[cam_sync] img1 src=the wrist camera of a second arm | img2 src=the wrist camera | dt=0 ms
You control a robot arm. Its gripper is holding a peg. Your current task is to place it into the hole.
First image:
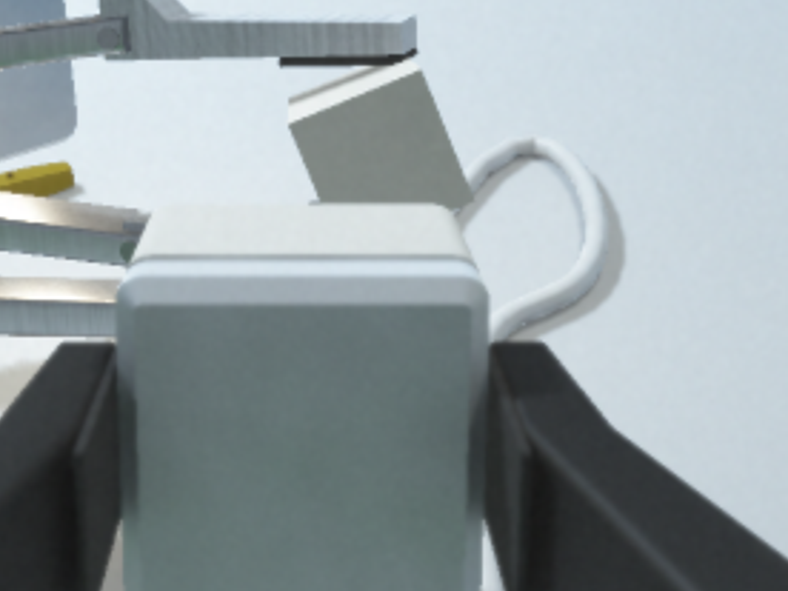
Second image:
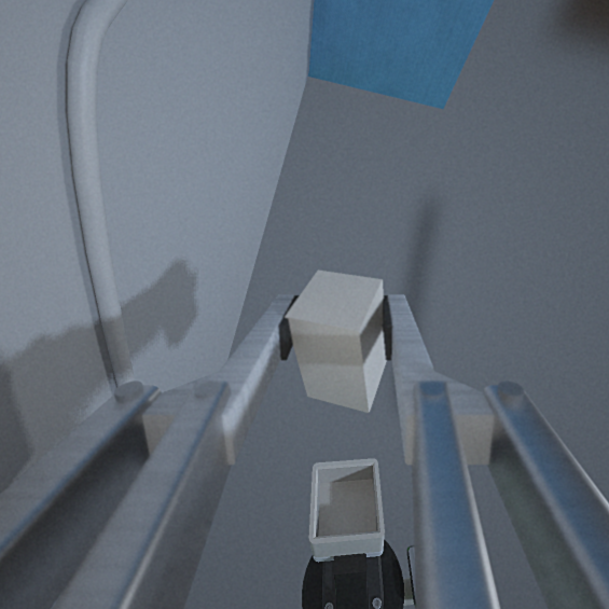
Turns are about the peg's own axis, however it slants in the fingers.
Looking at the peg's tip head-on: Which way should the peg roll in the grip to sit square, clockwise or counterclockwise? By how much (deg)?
Clockwise, 18°
